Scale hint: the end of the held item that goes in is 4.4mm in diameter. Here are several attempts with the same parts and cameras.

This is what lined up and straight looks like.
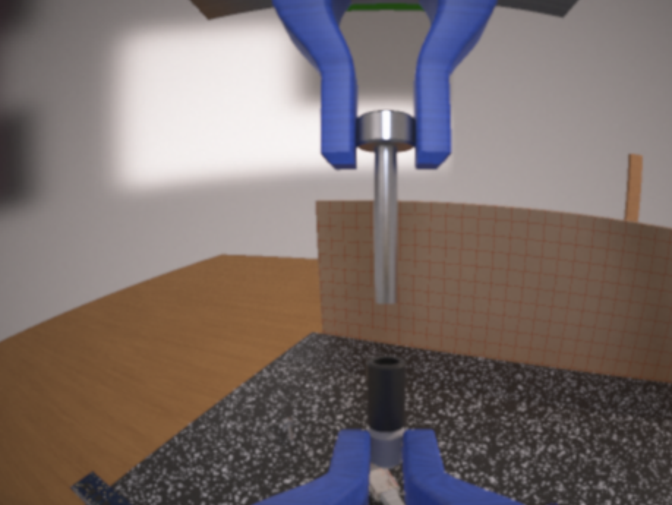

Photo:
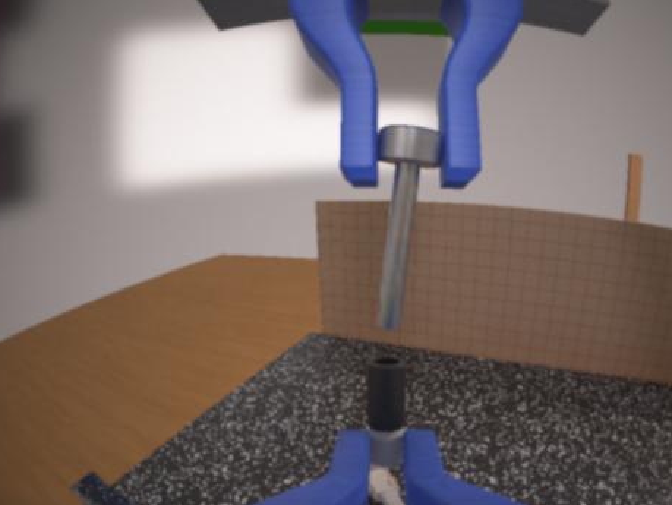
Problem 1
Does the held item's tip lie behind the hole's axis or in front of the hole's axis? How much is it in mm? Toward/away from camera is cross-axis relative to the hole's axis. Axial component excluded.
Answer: 3.0 mm in front

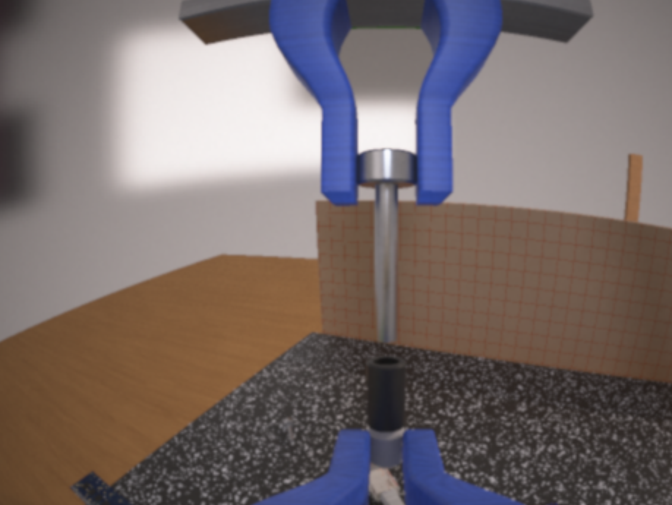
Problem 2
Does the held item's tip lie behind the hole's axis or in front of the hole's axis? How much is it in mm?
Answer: 0.2 mm in front

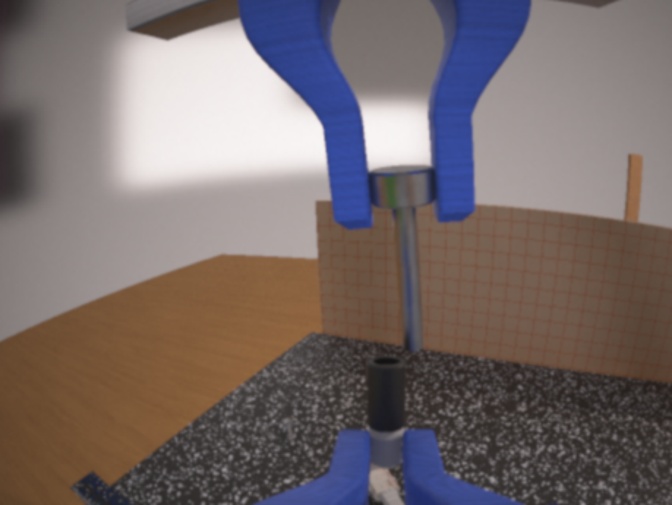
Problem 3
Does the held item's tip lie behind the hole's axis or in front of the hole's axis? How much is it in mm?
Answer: 3.6 mm behind

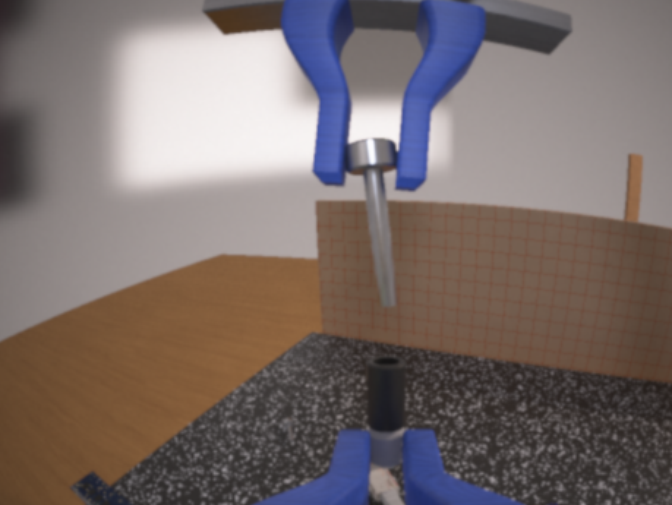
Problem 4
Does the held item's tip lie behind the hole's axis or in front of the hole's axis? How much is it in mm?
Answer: 10.6 mm behind

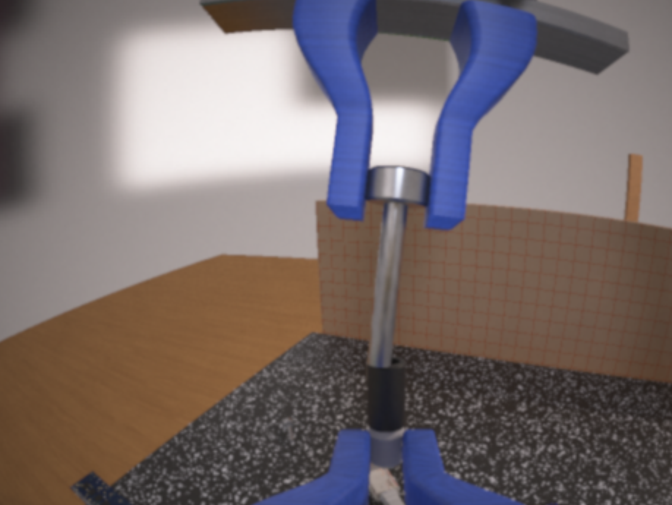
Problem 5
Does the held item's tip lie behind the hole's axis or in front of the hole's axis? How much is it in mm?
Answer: 4.0 mm in front

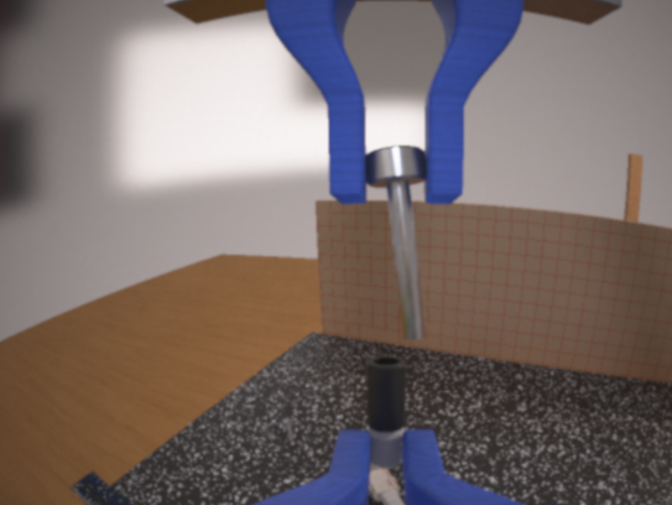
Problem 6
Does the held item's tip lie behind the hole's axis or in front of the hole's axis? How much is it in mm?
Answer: 0.5 mm in front

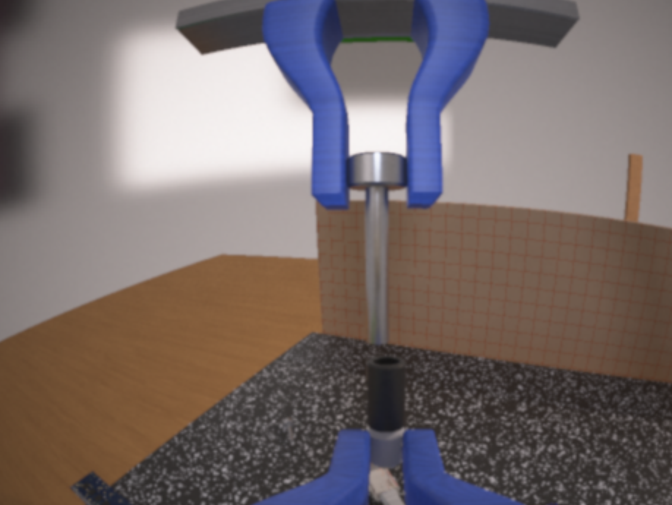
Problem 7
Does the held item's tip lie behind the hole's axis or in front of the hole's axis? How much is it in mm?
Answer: 0.1 mm behind
